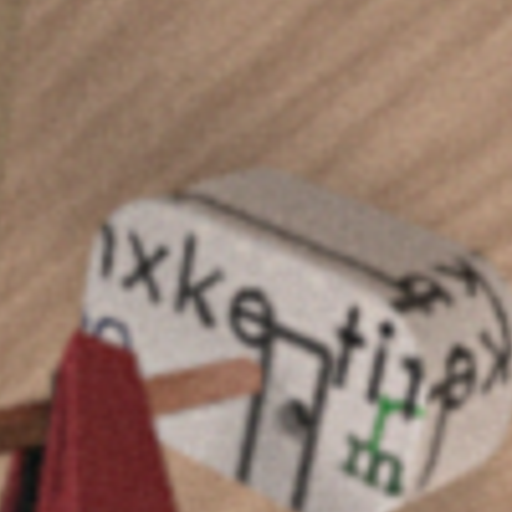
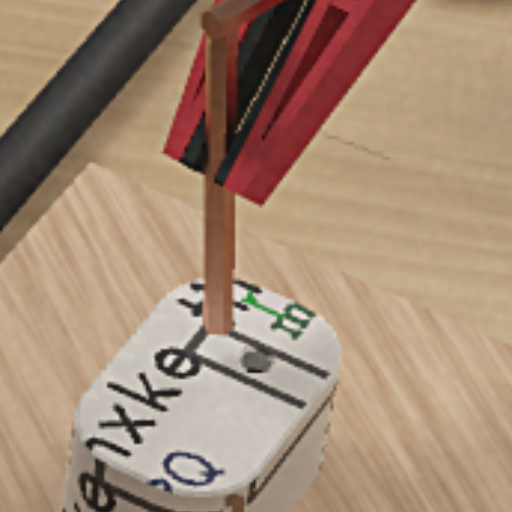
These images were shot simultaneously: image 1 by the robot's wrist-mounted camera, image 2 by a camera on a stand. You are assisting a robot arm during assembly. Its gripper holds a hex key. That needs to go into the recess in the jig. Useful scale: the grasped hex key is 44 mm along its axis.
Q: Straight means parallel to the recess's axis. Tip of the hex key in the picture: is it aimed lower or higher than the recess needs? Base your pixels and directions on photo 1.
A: lower
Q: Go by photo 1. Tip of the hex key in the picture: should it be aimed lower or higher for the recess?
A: higher
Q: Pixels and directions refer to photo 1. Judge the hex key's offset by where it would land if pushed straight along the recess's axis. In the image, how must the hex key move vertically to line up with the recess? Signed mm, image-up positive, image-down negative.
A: -5 mm
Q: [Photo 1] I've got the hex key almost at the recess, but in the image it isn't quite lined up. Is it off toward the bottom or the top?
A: top
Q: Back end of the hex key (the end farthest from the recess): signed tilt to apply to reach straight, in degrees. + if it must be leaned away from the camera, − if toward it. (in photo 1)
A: 6°
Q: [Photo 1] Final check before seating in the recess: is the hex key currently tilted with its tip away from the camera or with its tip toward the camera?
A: It is tilted with its tip 6° away from the camera.
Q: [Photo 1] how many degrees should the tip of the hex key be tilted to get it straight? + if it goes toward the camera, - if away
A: +6°
